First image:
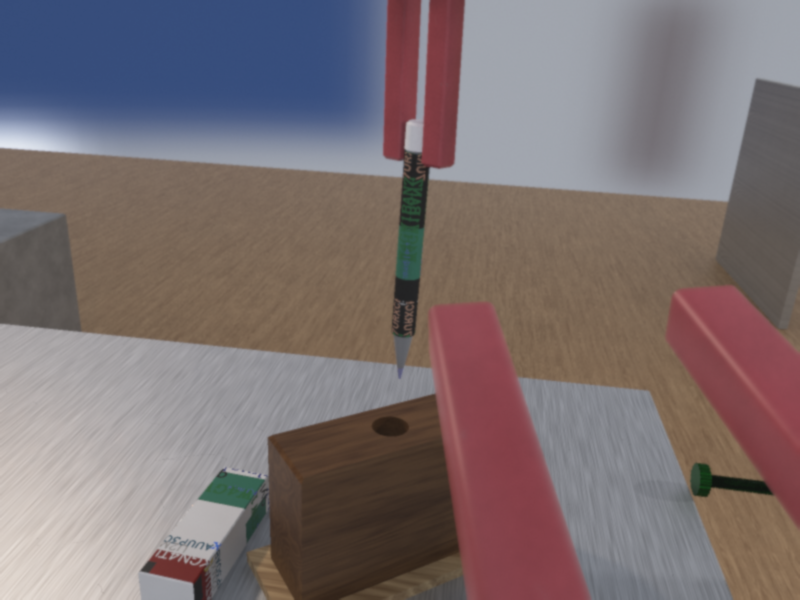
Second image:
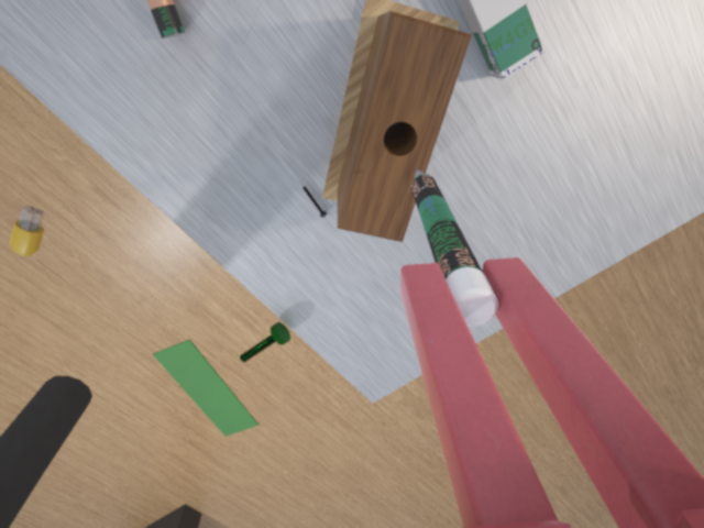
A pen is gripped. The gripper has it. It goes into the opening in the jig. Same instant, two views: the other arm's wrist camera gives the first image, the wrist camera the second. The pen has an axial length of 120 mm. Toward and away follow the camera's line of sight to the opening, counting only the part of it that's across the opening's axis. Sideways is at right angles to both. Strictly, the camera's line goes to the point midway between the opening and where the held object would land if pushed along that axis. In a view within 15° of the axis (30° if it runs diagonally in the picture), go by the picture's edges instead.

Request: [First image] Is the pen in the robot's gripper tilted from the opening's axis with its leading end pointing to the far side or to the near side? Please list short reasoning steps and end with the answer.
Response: If it were straight, the pen would be seen about 62° from end-on
It's seen about 59° from end-on
Its rear end leans 62 - 59 = 3° to the near side, so its leading end points to the far side
So: far side

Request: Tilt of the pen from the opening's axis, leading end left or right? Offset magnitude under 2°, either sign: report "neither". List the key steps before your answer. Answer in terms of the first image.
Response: Leading end at (399, 378)
50 mm back along its center line: (407, 281)
If it were straight, that would be at (404, 279)
The difference has a component of 2.6 px right
At about 2.24 px/mm, that's 2.6 / 2.24 = 1.2 mm
Its rear end leans asin(1.2 / 50) = 1° that way, so its leading end points left
So: neither

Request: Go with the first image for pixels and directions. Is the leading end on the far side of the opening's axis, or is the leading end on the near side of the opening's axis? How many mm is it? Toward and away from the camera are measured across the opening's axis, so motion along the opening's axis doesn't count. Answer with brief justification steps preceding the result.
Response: The first image: leading end at (399, 378), opening at (390, 426)
The second image: leading end at (417, 171), opening at (400, 139)
Let g be the gap along the axis, d the offset away from the first image's camera, and s the offset to the right in the first image
s ≈ 3.2 mm
In the first image it looks 22.6 mm out along the axis: 0.85 g + 0.53 d = 22.6
In the second image it looks 17.2 mm out along the axis: 0.25 g + 0.95 d + 0.2 s = 17.2
Solving: g = 18.8 mm, d = 12.5 mm
So: 12.5 mm to the far side
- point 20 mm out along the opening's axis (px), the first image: (392, 388)
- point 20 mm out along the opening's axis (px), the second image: (405, 148)
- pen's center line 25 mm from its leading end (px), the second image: (423, 186)
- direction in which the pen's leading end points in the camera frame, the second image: [0.02, -0.47, 0.88]
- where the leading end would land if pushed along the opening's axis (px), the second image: (411, 160)
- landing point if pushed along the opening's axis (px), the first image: (397, 413)
